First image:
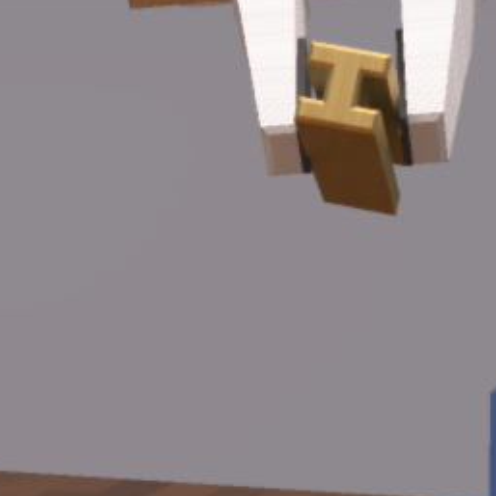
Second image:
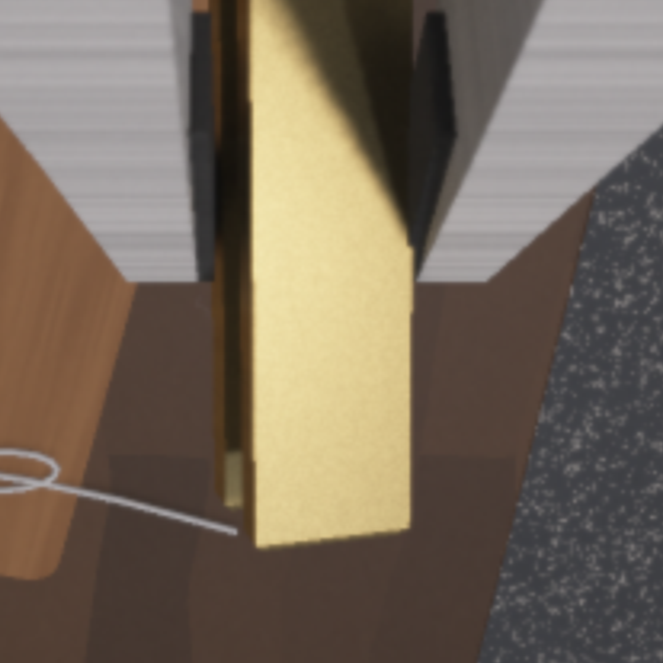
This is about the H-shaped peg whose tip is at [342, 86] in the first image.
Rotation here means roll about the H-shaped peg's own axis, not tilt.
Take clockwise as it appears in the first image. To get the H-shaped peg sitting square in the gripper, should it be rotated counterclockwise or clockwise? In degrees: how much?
counterclockwise, 16 deg
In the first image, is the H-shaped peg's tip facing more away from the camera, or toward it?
toward
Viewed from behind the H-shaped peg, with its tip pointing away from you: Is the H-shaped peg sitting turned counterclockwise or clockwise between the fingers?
counterclockwise
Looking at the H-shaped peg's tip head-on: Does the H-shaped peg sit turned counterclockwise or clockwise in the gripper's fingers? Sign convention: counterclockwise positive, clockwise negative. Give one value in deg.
-16
